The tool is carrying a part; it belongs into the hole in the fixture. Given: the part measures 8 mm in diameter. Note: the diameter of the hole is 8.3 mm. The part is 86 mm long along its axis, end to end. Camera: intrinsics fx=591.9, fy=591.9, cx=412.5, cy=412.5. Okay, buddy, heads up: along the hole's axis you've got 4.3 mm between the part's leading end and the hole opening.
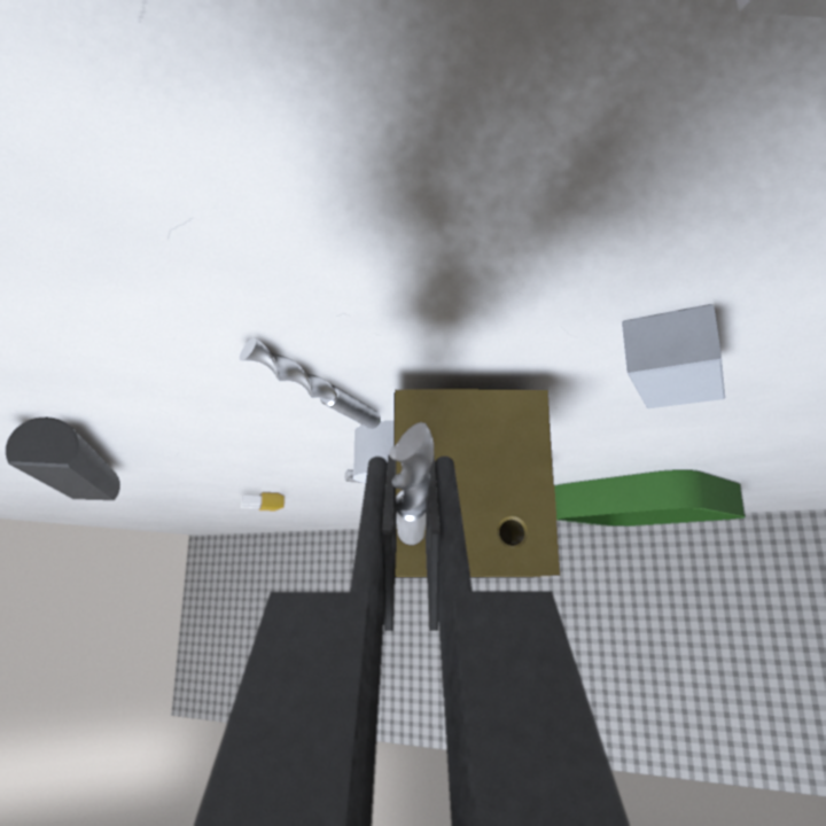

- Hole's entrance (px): (512, 532)
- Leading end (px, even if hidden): (411, 531)
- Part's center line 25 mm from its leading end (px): (411, 515)
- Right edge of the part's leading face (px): (421, 531)
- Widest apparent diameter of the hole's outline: 27 px
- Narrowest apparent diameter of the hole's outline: 26 px
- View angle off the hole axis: 12°
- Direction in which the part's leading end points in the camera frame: [0.00, 0.36, 0.93]
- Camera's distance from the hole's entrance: 19.3 cm
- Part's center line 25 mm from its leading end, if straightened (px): (413, 524)
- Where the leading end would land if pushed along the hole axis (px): (411, 532)
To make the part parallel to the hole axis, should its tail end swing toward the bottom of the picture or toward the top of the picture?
Down
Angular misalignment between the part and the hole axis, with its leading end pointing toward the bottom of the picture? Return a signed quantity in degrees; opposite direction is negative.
6
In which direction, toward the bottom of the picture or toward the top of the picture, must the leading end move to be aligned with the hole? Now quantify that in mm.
0.2 mm up
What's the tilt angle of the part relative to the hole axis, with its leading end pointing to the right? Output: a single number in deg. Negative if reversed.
1
